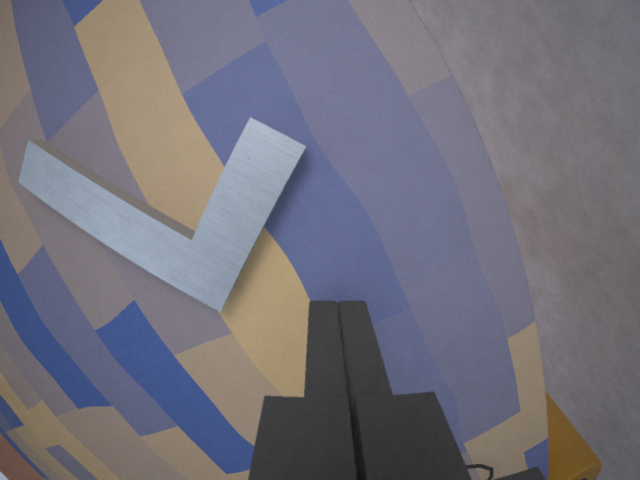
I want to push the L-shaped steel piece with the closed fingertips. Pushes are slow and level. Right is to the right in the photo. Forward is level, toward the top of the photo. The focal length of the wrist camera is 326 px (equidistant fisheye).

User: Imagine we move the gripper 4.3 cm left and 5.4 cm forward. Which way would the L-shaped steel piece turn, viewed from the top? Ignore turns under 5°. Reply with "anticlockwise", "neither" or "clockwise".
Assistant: anticlockwise

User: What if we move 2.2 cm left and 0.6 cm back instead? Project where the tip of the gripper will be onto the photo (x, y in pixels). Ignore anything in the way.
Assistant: (293, 323)

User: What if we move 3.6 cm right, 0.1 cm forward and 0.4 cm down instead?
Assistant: (406, 305)
